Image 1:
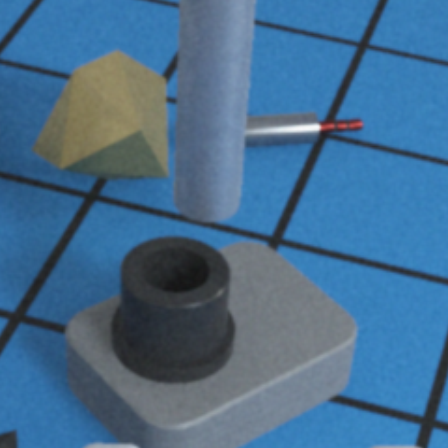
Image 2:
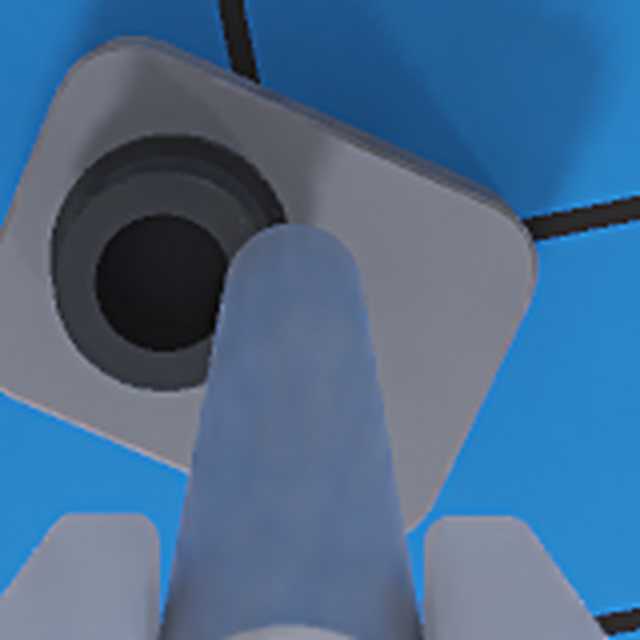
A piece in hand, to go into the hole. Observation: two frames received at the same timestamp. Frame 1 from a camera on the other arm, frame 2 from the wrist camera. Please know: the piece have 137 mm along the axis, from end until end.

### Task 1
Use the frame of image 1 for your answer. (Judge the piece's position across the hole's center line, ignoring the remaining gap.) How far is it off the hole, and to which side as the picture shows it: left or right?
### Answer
6 mm to the right
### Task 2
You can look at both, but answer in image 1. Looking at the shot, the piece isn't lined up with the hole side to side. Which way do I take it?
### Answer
Left
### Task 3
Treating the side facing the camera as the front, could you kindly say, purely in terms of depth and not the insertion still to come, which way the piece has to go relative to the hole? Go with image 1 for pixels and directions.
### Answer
Toward the front
